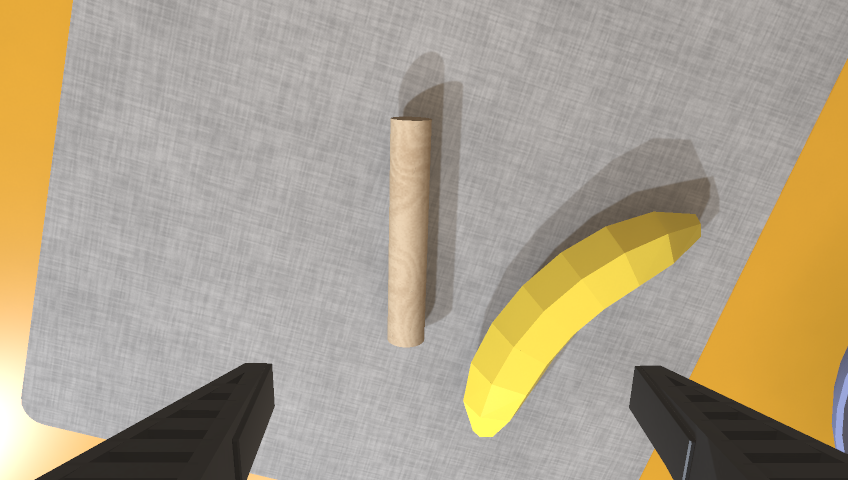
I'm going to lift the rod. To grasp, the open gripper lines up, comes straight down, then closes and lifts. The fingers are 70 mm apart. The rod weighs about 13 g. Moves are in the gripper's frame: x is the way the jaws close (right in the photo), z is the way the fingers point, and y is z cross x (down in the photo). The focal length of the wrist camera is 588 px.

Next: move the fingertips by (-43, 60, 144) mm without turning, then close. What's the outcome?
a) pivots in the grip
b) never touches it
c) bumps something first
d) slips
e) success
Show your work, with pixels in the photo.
Open fingertips: (253, 333) and (408, 334)
Their height above the table: 5 mm
Way in: a finger hits the rod at (408, 346).
Answer: c
